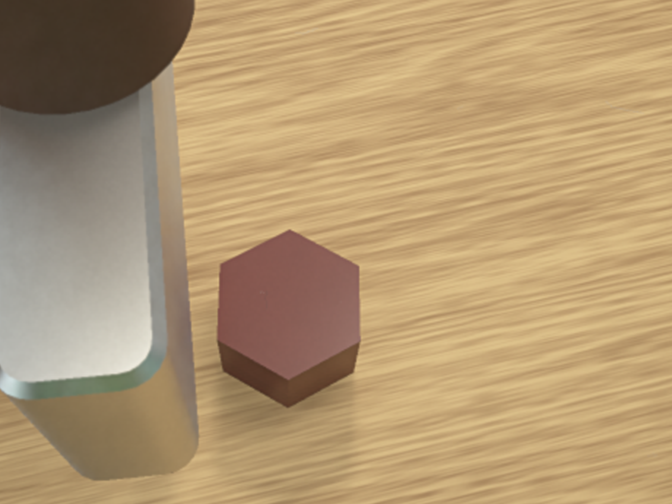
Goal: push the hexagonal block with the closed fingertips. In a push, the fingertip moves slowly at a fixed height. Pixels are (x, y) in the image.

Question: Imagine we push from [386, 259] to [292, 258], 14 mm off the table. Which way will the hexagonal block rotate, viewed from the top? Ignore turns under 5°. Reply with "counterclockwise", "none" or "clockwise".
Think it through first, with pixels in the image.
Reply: In the image, it goes mostly left.
The center of mass is at [288, 320].
The push's line passes above the center of mass.
Pushing left, above the center of mass, turns it counterclockwise.
Answer: counterclockwise
